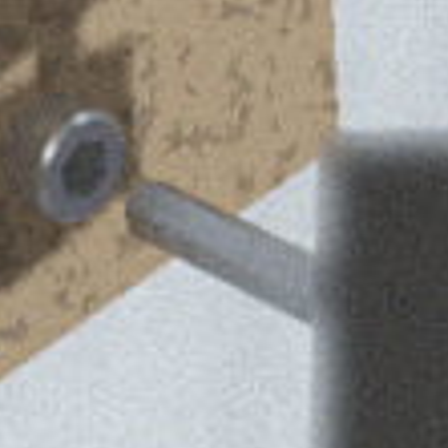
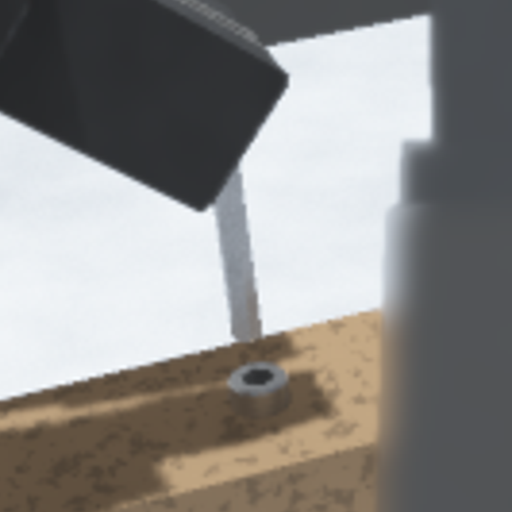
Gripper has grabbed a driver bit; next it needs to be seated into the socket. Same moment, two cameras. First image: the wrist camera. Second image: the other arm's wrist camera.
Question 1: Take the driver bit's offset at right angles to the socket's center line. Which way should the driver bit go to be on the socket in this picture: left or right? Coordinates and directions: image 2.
right
